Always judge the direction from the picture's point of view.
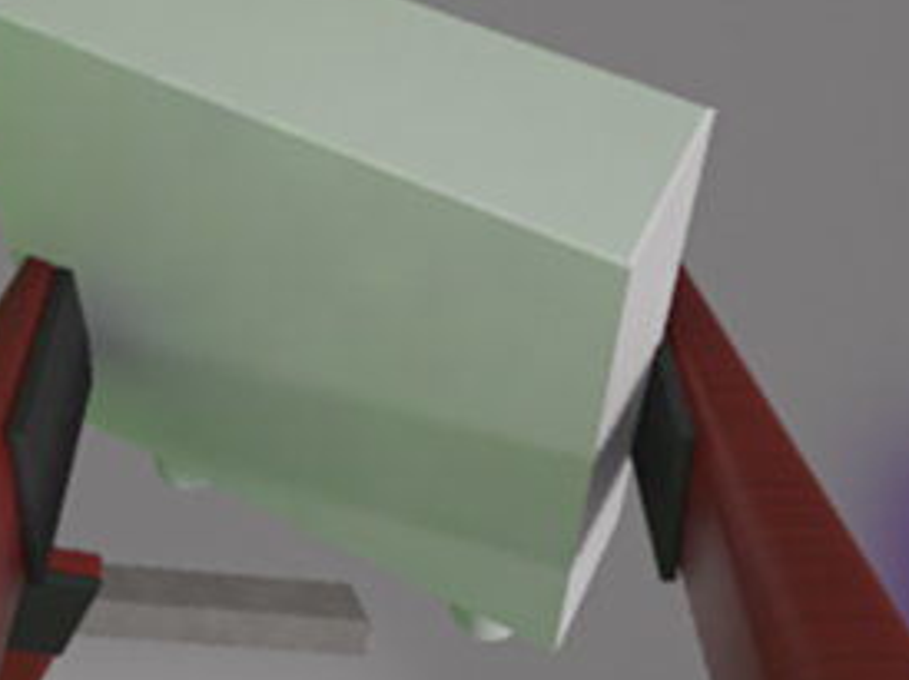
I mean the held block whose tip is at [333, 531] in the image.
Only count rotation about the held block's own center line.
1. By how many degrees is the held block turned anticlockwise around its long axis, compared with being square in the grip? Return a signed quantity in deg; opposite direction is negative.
-29

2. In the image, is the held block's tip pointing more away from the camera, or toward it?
away

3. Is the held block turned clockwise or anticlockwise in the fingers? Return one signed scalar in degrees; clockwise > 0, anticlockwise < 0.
+29
